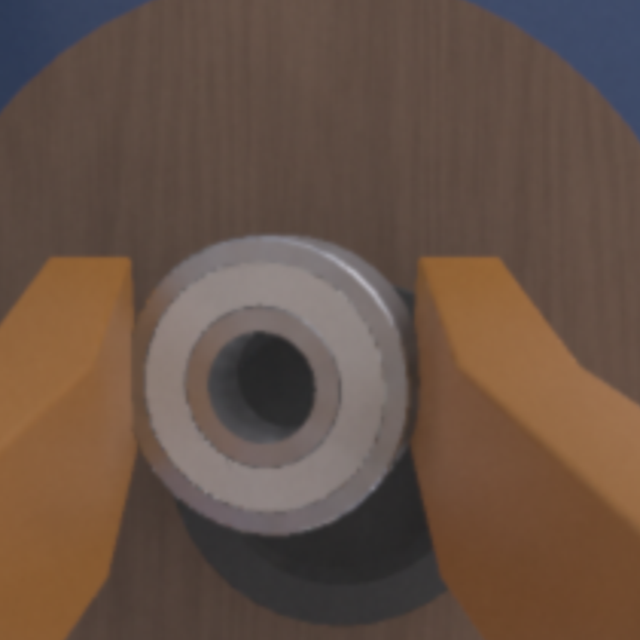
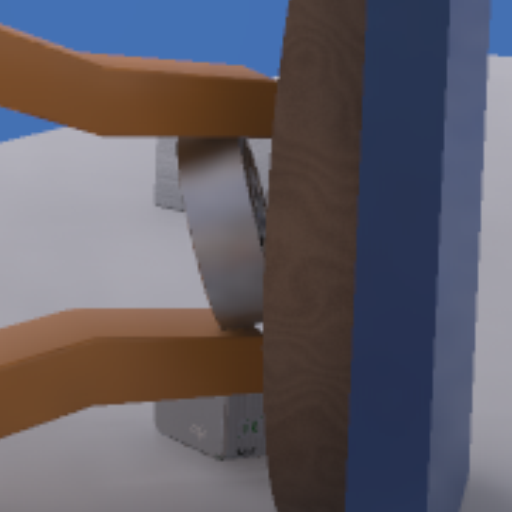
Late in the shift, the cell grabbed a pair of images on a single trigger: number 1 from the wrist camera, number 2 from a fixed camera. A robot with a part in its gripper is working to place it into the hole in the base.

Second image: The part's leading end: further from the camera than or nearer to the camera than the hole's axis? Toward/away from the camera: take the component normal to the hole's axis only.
Further
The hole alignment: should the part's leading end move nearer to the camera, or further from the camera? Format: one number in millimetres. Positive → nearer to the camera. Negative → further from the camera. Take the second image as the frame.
11.0
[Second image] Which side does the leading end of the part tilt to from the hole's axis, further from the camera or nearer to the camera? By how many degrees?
Further, 3°
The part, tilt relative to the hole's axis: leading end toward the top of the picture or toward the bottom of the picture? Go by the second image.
Up
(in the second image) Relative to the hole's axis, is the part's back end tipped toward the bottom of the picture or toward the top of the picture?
Down
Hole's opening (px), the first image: [342, 452]
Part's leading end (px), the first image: [287, 375]
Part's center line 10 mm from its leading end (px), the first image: [263, 386]
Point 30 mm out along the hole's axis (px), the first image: [360, 481]
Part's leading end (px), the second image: [262, 219]
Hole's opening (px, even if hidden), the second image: [295, 189]
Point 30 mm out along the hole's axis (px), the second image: [117, 177]
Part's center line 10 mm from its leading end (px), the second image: [205, 233]
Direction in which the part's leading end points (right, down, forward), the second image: [0.96, -0.24, -0.13]
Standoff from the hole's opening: 6.6 mm
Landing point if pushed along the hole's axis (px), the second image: [301, 222]
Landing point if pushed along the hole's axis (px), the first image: [286, 373]
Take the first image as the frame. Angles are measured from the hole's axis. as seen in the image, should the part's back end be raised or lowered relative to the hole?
it should be raised.
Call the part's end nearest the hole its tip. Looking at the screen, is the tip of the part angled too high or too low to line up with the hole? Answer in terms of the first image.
Too high
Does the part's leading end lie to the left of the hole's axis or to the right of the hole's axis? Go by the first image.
Left
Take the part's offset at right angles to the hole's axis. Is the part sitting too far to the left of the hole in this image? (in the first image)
Yes
